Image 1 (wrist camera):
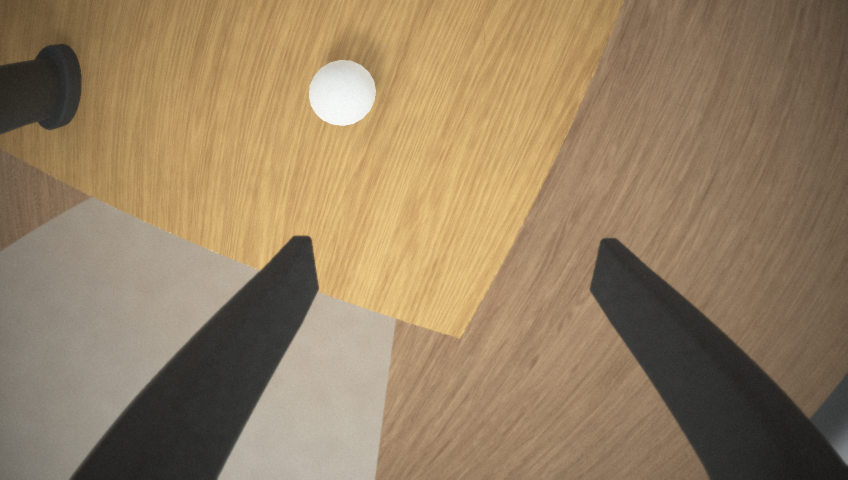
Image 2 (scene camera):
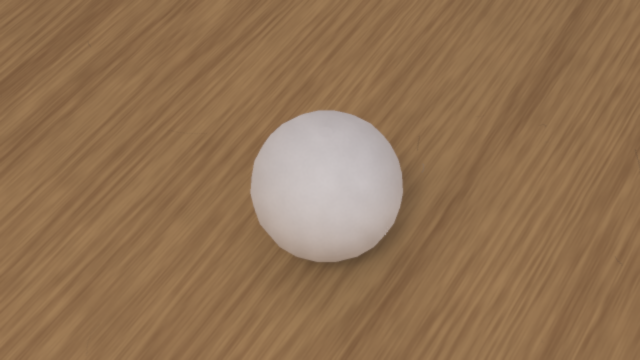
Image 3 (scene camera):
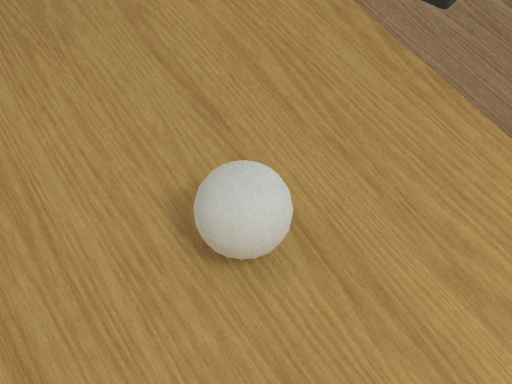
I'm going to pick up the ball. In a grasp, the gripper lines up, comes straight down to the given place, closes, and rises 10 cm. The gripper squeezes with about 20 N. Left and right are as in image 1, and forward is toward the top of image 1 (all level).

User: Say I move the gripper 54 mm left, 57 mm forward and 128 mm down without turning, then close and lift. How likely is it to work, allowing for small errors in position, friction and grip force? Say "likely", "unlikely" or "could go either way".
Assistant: likely

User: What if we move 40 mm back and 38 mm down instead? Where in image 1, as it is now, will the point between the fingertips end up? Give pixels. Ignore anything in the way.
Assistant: (450, 299)

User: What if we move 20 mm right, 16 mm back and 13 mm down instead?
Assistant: (503, 286)

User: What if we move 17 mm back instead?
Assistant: (456, 305)

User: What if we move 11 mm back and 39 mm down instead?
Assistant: (452, 246)

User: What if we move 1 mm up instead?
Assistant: (459, 268)

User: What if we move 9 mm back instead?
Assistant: (457, 288)

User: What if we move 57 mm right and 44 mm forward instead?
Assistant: (625, 153)

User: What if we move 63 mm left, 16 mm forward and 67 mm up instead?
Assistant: (183, 346)
